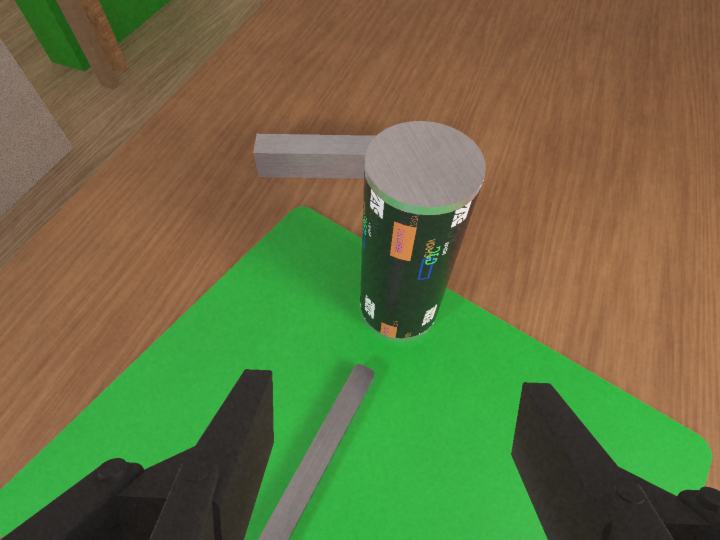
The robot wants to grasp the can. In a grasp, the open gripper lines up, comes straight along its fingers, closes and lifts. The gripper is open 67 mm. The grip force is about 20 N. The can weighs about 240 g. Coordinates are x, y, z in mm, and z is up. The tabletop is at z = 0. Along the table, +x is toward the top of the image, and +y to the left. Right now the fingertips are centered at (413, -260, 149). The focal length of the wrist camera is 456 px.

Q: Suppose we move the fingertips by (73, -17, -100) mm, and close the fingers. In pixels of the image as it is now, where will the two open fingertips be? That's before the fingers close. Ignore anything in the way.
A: (344, 325) and (467, 331)

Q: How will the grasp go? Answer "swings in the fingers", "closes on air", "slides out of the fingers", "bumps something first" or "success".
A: closes on air

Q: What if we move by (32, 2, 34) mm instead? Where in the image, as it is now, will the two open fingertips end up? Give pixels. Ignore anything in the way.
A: (258, 243) and (526, 255)

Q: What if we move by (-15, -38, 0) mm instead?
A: (415, 468) and (675, 481)

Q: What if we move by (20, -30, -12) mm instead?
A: (379, 356) and (587, 366)

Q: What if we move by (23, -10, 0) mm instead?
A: (312, 331) and (534, 342)

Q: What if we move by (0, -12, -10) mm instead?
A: (317, 418) and (545, 429)

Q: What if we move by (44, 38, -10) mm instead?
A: (180, 287) and (373, 296)

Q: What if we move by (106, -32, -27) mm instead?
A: (376, 189) and (525, 196)

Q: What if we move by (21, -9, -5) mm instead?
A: (311, 345) and (529, 355)
